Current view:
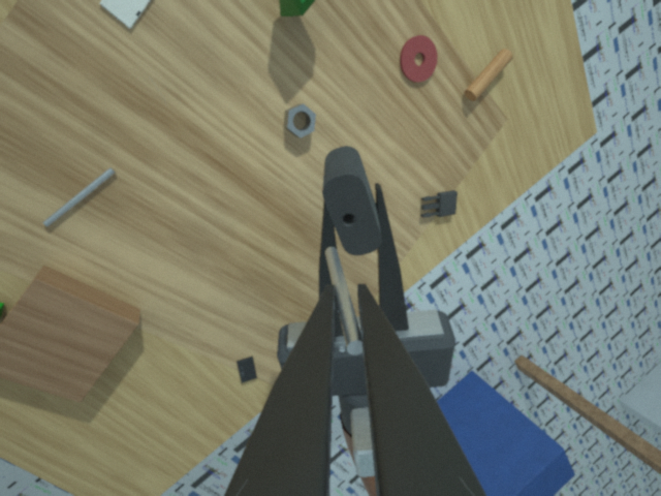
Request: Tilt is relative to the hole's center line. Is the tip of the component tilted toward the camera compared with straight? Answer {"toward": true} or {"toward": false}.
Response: {"toward": false}
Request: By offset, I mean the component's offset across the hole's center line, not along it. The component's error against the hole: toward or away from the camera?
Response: Away
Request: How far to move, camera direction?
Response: 7.3 mm toward the camera.
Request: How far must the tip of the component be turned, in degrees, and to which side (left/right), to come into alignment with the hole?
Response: 7 degrees, right
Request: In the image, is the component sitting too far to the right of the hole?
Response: No
